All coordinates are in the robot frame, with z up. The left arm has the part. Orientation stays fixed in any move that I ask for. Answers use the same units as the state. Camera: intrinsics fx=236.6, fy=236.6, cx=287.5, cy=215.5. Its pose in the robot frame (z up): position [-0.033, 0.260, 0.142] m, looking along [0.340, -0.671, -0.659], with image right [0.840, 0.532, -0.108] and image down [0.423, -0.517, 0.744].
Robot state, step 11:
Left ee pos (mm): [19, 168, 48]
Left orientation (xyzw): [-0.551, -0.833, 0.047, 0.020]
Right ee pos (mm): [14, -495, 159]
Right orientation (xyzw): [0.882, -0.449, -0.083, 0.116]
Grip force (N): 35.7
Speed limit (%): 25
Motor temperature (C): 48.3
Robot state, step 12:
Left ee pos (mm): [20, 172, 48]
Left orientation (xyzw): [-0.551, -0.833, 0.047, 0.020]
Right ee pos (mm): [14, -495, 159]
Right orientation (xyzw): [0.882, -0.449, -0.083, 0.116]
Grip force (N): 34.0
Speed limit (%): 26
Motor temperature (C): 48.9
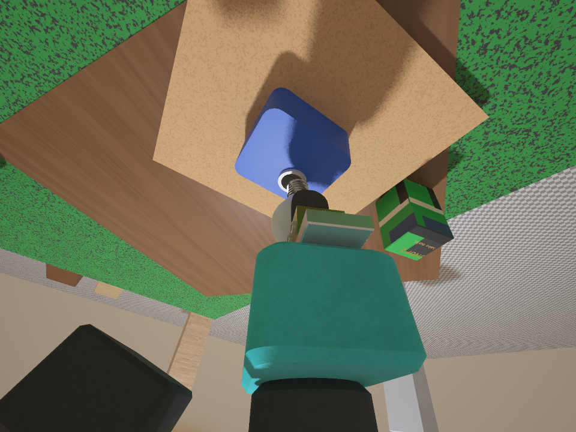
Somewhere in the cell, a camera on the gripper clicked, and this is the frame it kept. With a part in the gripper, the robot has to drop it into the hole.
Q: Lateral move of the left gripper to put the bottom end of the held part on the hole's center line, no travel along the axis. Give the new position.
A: [17, 170, 48]

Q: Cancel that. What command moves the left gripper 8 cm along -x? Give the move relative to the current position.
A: [-80, 0, 0]

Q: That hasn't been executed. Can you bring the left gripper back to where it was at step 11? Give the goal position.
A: [19, 168, 48]
